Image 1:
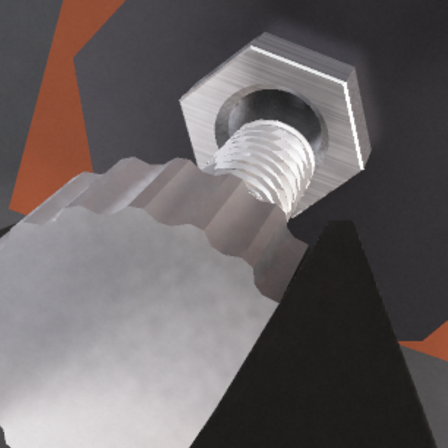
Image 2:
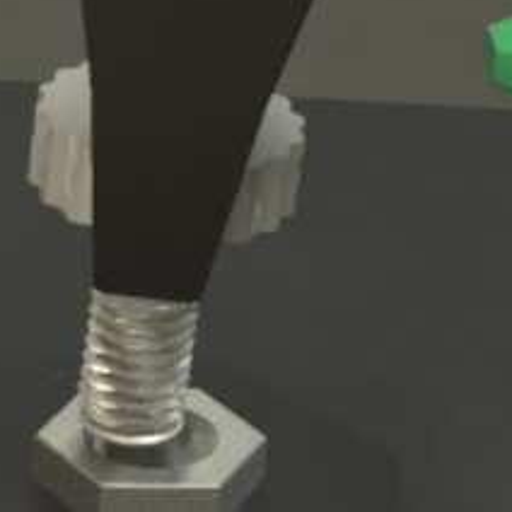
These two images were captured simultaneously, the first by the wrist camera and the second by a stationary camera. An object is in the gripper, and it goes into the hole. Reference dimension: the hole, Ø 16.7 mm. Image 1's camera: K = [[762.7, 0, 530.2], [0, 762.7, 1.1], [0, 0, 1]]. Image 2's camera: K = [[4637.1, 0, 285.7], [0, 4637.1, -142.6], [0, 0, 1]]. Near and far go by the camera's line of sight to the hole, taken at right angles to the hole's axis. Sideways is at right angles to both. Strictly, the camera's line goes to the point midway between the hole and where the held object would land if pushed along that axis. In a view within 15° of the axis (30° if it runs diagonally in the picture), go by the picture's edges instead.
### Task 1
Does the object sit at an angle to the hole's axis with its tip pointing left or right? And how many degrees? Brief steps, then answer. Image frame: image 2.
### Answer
Tip at (128, 420)
10 mm back along its center line: (137, 360)
If it were straight, that would be at (133, 359)
The difference has a component of 3.9 px right
At about 6.9 px/mm, that's 3.9 / 6.9 = 0.6 mm
Its rear end leans asin(0.6 / 10) = 3° that way, so its tip points left
So: left, 3 deg
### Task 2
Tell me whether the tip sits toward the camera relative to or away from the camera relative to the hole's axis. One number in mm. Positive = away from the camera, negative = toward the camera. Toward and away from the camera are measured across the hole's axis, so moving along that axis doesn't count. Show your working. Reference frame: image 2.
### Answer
Image 2: tip at (128, 420), hole at (151, 434)
Image 1: tip at (271, 159), hole at (271, 136)
Let g be the gap along the axis, d the offset away from image 2's camera, and s the offset to the right in image 2
s ≈ -3.4 mm
In image 2 it looks 1.8 mm out along the axis: 0.88 g + 0.48 d = 1.8
In image 1 it looks 2.2 mm across the axis (right is positive): -0.82 d - 0.57 s = 2.2
Solving: g = 2.2 mm, d = -0.3 mm
So: -0.3
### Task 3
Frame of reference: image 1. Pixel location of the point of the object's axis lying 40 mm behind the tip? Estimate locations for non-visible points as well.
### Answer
(165, 304)
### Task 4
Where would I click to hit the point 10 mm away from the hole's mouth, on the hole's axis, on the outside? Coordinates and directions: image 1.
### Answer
(252, 164)
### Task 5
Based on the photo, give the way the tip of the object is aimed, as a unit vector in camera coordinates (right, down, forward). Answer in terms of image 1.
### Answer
[0.00, -0.25, 0.97]
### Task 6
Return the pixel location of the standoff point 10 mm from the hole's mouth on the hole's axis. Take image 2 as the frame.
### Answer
(155, 374)
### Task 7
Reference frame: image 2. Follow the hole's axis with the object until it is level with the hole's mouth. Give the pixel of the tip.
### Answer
(127, 434)
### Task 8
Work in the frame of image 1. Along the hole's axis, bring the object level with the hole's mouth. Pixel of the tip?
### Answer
(275, 153)
